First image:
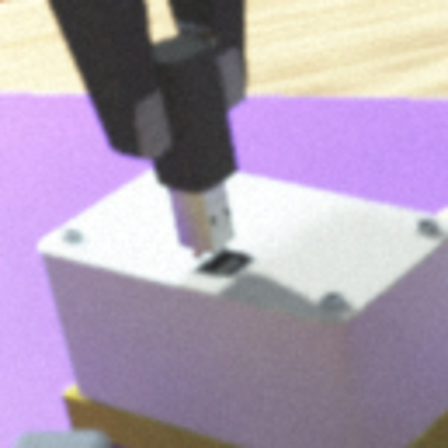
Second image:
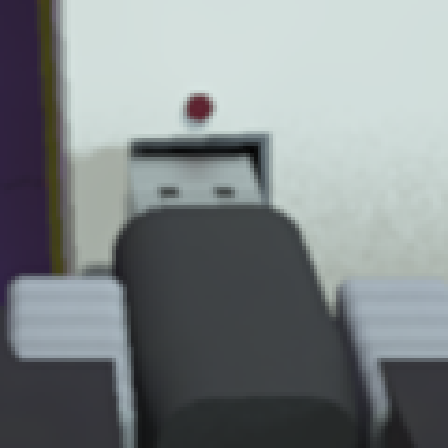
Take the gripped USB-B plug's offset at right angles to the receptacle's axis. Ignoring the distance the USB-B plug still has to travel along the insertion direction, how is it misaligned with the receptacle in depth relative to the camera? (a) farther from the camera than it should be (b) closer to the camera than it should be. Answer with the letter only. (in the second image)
b
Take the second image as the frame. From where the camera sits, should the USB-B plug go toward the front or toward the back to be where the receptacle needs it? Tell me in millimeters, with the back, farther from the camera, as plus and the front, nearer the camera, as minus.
+1 mm
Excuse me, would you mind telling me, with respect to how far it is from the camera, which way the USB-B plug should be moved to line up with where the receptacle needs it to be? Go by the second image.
Farther from the camera
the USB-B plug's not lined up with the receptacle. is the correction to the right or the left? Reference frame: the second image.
to the right
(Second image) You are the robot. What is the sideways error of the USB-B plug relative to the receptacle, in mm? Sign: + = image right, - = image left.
-1 mm
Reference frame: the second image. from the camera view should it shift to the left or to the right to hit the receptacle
to the right
